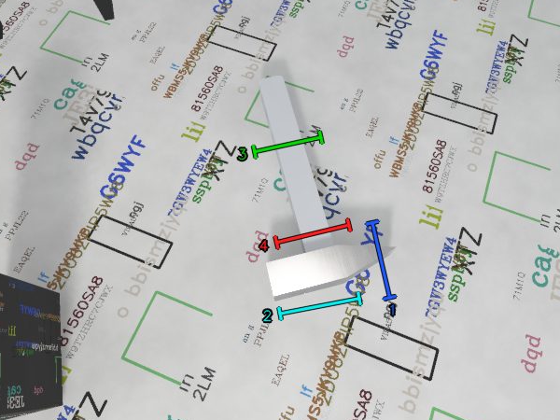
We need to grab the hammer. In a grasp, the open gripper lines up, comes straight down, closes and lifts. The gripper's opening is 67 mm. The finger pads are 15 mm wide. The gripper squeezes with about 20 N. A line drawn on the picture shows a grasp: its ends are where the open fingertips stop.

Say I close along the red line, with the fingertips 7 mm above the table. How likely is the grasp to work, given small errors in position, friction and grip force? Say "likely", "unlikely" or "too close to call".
likely
